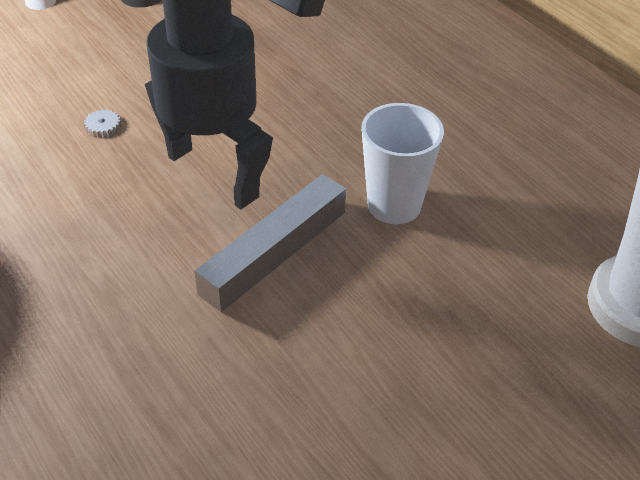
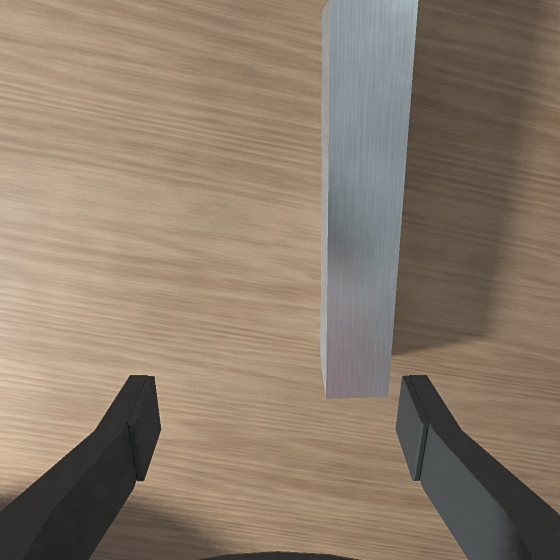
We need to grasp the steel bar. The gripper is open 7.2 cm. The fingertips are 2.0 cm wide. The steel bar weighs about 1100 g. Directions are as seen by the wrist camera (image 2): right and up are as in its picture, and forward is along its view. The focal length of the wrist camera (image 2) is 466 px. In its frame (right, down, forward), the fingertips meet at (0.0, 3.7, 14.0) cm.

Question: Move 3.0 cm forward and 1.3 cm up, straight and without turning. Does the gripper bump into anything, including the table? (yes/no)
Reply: no

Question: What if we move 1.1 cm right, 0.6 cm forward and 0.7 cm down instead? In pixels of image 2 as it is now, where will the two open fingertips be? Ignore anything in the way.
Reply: (198, 421) and (428, 420)
